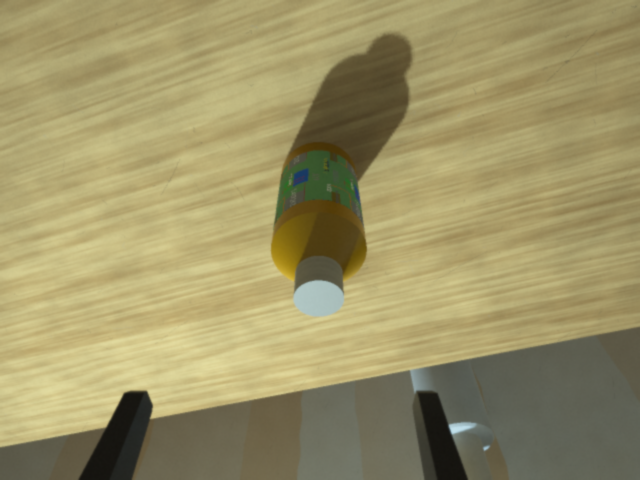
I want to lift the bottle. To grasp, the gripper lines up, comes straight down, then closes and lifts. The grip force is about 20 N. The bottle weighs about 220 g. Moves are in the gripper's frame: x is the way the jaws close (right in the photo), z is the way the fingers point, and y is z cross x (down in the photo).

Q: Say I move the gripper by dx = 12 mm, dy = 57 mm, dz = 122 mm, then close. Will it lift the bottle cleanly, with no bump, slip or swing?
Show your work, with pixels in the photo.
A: Open fingertips: (257, 265) and (384, 265)
Their height above the table: 115 mm
Way in: clear.
The fingers overlap it by 23 mm from their tips.
Width at the pads: 28 mm
Once gripped, the pads press on it about 20° from head-on.
Weight: about 220 g
Center of mass: (318, 216), 5 mm horizontally from the middle of where it's gripped
The pads can hold that.
Answer: Yes.

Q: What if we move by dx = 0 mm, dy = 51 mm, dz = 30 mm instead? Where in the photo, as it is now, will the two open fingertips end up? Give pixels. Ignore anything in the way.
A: (202, 403) and (384, 403)

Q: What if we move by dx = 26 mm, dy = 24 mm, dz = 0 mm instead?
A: (251, 442) and (486, 442)

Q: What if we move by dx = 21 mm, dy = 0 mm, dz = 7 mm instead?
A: (227, 377) and (480, 378)

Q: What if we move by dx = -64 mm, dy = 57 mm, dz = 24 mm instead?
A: (43, 425) and (227, 425)

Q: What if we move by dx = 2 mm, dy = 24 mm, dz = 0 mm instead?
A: (173, 441) and (409, 441)

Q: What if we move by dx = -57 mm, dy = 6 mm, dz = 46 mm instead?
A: (37, 295) and (236, 295)

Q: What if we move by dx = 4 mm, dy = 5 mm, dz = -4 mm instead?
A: (162, 419) and (426, 419)

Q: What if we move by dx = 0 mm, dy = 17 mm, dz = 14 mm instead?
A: (175, 388) and (399, 388)
